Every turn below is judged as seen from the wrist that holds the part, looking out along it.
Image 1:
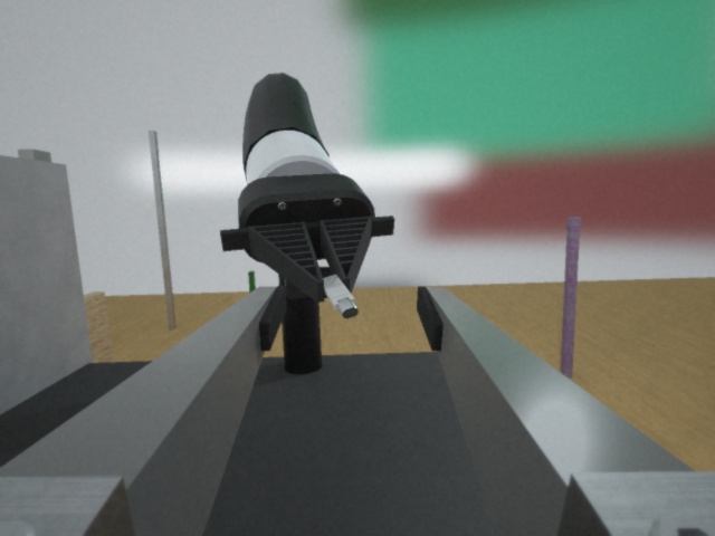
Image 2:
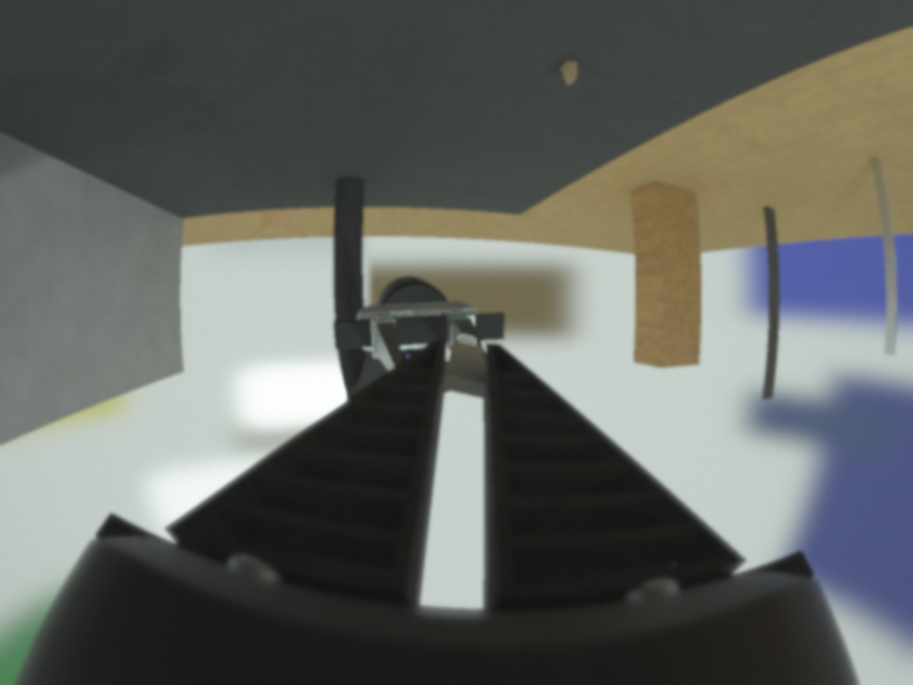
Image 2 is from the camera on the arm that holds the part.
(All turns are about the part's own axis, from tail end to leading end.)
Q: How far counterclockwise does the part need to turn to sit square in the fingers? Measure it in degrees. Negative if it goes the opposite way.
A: 11
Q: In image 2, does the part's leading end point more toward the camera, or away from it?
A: Away
